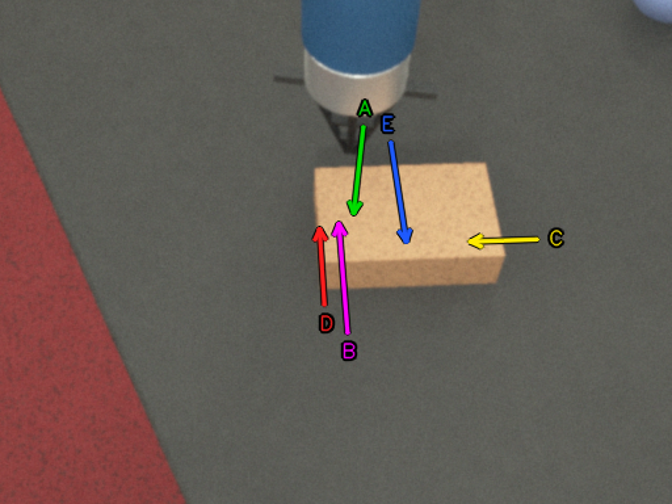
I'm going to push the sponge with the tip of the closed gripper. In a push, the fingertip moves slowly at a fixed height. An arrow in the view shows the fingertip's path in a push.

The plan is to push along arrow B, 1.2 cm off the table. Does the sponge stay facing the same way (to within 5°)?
No.
